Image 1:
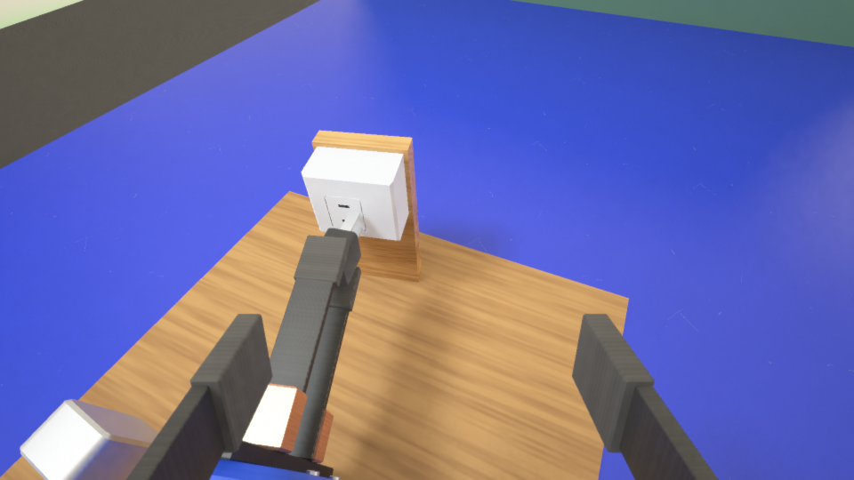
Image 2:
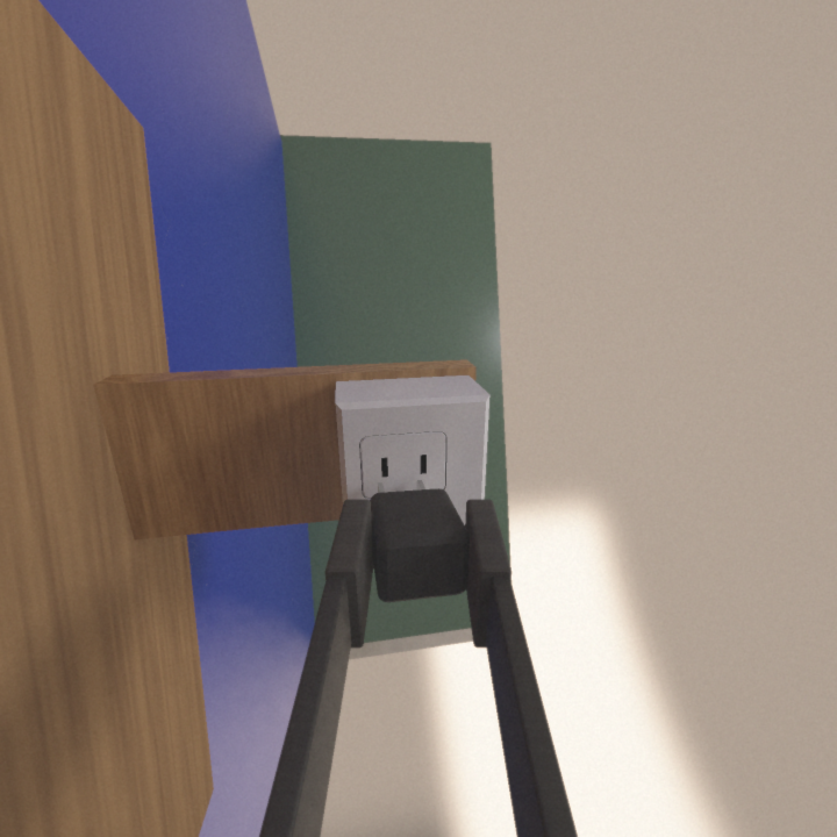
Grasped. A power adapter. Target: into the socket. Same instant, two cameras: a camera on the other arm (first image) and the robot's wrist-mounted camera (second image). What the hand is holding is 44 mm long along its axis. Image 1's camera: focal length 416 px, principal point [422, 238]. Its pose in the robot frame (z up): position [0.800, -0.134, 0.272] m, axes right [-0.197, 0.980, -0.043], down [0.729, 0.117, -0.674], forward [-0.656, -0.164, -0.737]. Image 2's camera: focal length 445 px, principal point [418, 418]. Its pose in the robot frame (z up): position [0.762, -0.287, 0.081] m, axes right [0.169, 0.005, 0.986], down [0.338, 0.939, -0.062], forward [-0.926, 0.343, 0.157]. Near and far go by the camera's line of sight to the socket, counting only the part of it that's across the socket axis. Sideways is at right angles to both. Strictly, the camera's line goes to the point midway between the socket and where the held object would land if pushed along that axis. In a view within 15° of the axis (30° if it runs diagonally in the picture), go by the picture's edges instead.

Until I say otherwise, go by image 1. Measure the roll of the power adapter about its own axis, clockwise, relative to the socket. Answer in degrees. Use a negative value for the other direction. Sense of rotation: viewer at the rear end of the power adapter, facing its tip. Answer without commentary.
2
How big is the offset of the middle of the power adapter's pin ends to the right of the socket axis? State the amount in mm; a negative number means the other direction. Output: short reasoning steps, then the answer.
Tip at [356, 219], socket at [345, 214]
Gap along the axis ≈ 2.1 mm
Pushed straight in, it lands at [357, 217]
Its miss has a component of 12.4 px to the right
Scale that way ≈ 1.67 px/mm
Offset = 12.4 / 1.67 = 7.4 mm
Final answer: 7.4
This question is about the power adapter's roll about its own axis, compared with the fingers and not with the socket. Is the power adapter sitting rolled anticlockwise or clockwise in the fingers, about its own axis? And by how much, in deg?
1° clockwise
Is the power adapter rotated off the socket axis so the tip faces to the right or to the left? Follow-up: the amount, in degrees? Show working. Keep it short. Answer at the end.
Tip at [356, 219]
10 mm back along its center line: [350, 231]
If it were straight, that would be at [351, 231]
The difference has a component of 0.9 px to the left
At about 1.72 px/mm, that's 0.9 / 1.72 = 0.5 mm
Its rear end leans asin(0.5 / 10) = 3° that way, so its tip points to the right
Final answer: 3° right
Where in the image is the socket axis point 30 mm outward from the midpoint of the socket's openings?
[328, 250]
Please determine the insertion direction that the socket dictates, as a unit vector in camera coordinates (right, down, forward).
[0.20, -0.73, 0.66]
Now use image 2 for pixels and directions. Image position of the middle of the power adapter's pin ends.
[399, 489]
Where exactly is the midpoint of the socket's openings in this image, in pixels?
[404, 465]
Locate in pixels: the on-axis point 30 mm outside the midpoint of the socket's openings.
[420, 516]
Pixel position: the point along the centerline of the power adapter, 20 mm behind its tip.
[409, 520]
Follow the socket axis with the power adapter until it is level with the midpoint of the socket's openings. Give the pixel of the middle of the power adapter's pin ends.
[398, 486]
